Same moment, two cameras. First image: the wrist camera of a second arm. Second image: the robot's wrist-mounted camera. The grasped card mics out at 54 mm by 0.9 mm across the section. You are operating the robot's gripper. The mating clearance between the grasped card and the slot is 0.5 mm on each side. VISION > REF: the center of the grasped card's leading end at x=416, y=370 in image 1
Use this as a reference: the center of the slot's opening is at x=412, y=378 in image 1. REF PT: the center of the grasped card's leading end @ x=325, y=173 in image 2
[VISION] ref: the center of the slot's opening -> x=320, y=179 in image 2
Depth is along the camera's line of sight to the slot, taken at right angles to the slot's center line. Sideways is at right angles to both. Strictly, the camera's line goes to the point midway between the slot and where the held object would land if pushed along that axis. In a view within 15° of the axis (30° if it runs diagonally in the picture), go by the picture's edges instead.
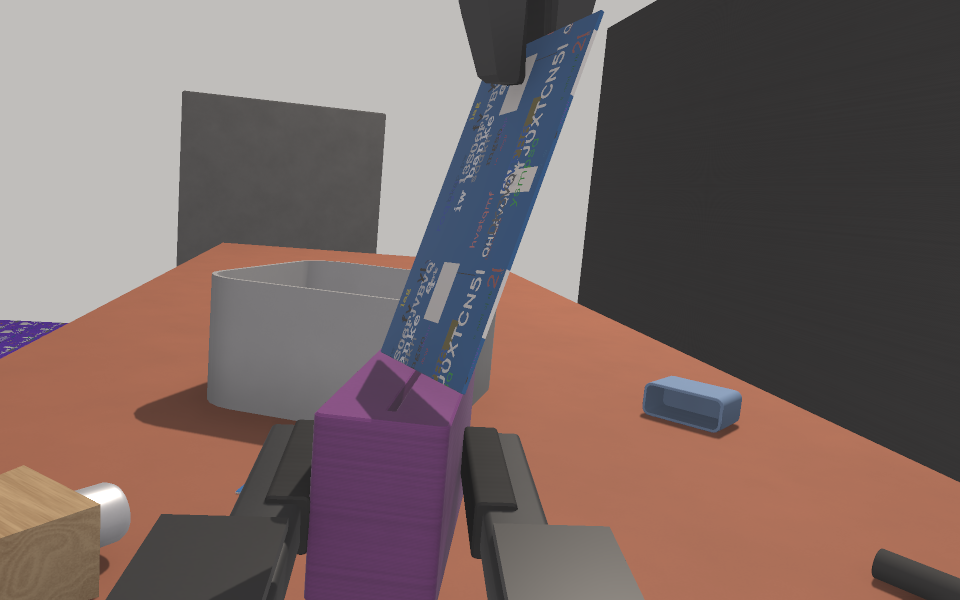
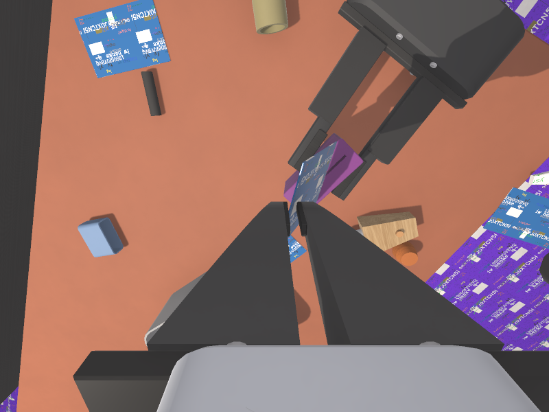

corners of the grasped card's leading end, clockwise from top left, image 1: x=381, y=352, x=384, y=353, x=462, y=393, x=458, y=392
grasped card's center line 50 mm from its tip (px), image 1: x=488, y=175
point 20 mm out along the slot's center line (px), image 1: x=419, y=298
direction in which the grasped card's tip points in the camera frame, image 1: [-0.34, 0.94, -0.07]
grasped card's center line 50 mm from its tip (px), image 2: x=308, y=190
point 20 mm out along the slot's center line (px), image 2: x=323, y=186
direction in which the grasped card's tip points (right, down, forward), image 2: [0.40, -0.35, 0.84]
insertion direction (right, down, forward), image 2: [0.08, -0.39, 0.92]
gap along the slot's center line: 3.8 mm
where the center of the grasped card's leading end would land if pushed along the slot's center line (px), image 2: x=325, y=172
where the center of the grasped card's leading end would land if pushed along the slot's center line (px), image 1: x=415, y=386
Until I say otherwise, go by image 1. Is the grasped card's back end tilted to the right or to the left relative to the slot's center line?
right
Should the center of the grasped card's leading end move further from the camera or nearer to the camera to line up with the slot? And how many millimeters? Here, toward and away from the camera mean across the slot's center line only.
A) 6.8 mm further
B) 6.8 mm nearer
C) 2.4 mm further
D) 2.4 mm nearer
A
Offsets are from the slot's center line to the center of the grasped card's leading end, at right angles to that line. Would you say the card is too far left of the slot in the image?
No
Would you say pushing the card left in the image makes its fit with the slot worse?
No
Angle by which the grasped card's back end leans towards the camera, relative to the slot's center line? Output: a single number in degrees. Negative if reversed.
-11
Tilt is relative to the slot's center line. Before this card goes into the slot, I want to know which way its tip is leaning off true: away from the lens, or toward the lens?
Toward the lens
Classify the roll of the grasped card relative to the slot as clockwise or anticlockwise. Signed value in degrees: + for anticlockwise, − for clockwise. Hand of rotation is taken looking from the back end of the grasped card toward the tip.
+29
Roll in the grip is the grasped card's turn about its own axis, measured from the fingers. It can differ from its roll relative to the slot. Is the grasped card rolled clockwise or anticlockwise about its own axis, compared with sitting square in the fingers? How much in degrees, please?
clockwise, 14°
